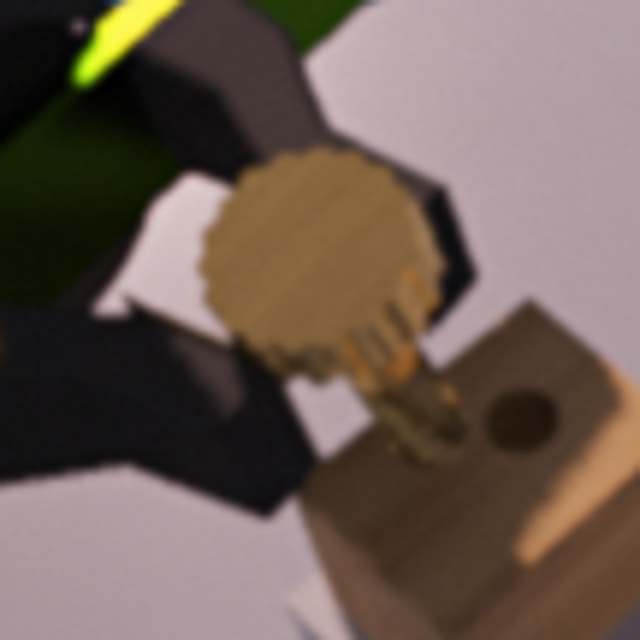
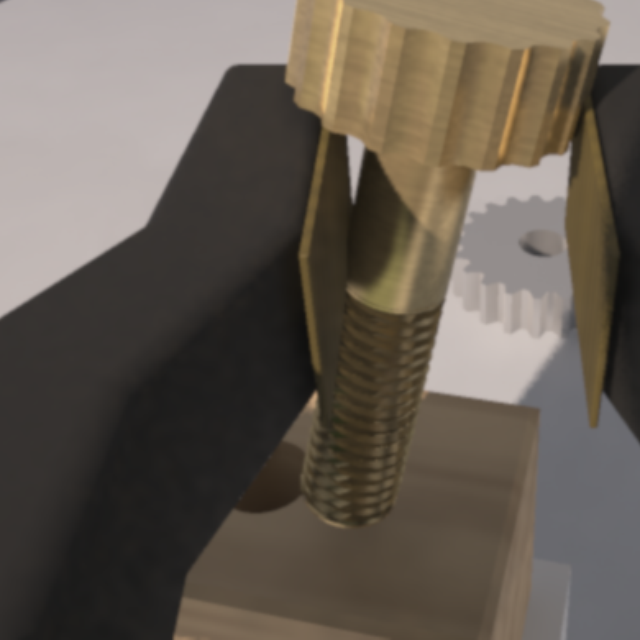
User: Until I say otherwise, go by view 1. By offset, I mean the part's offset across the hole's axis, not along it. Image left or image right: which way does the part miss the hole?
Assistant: Image left
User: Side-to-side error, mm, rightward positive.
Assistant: -12.0 mm
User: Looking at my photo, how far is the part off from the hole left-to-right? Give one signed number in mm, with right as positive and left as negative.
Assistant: -12.0 mm
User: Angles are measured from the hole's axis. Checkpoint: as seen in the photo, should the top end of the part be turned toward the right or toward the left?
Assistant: right
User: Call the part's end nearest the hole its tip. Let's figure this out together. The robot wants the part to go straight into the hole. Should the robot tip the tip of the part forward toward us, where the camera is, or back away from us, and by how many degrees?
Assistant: Forward toward us, 9 degrees.
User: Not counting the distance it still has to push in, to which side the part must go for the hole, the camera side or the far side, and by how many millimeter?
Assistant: To the far side, 1.9 mm.
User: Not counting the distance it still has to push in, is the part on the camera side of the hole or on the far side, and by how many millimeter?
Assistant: On the camera side, 1.9 mm.
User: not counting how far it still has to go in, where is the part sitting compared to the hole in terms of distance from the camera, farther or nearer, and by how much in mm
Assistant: nearer, 1.9 mm
